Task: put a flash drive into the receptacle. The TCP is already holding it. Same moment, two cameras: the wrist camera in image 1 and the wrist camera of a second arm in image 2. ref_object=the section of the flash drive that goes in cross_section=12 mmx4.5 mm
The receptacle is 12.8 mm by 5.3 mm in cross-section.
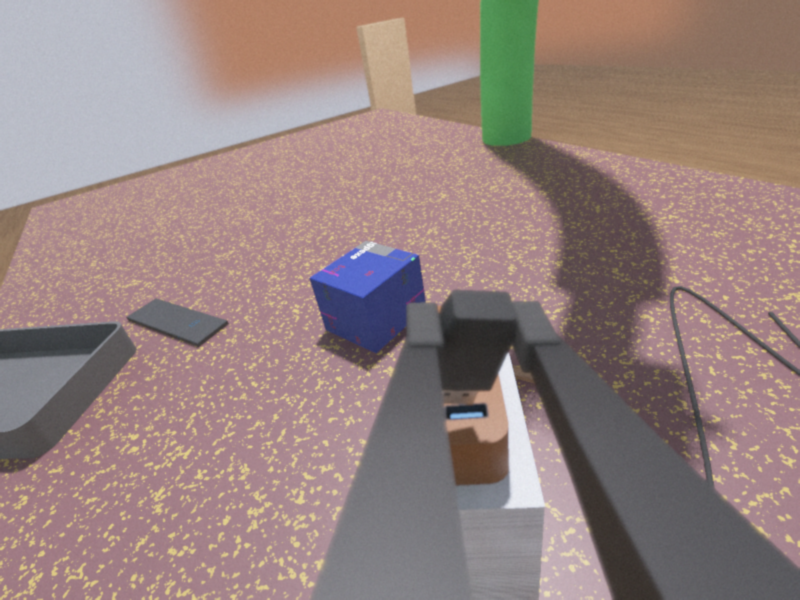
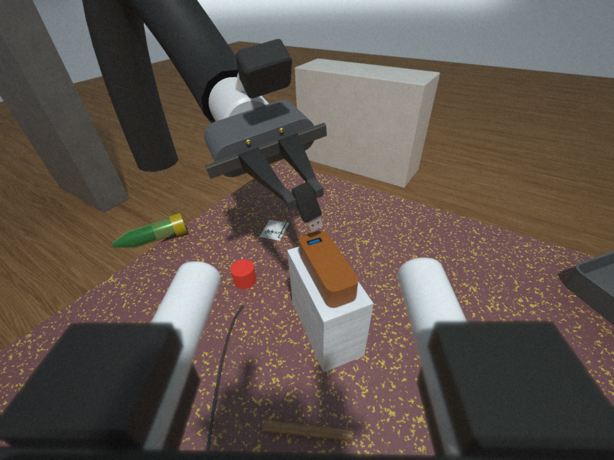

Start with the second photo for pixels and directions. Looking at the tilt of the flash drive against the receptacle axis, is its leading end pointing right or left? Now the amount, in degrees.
17° right
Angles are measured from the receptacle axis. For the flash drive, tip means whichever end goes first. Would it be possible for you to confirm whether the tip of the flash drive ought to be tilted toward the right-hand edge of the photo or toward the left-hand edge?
It ought to be tilted toward the left-hand edge.
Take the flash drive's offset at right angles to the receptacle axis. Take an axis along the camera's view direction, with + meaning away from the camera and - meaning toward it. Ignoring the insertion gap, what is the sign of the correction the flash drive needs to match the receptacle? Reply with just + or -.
-
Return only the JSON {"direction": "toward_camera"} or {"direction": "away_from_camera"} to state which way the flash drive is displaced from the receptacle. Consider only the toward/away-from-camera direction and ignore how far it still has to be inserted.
{"direction": "away_from_camera"}
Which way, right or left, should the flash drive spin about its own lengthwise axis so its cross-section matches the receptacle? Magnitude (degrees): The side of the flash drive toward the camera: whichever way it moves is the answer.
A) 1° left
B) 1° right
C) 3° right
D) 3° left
D
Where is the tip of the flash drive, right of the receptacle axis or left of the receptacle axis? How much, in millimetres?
2.0 mm right
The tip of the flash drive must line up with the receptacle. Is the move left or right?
left
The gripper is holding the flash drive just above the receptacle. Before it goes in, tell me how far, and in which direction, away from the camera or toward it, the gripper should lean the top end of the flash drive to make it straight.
7 degrees, toward the camera
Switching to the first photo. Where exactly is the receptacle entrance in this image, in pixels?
(466, 411)
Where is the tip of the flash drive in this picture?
(452, 397)
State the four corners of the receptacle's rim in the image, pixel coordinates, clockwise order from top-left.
(445, 406), (485, 403), (488, 416), (445, 419)
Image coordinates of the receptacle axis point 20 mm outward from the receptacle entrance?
(461, 364)
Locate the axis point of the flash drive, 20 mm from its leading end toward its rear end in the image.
(464, 358)
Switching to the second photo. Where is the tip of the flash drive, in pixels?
(316, 228)
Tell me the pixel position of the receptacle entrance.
(314, 241)
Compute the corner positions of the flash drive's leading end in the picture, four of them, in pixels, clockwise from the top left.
(309, 230), (321, 224), (323, 226), (311, 232)
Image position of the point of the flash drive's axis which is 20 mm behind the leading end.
(309, 209)
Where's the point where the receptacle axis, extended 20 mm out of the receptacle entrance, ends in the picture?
(314, 223)
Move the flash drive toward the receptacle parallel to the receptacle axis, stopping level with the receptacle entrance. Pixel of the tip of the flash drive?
(316, 237)
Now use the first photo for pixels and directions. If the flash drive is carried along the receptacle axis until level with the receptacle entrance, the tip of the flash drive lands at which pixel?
(455, 421)
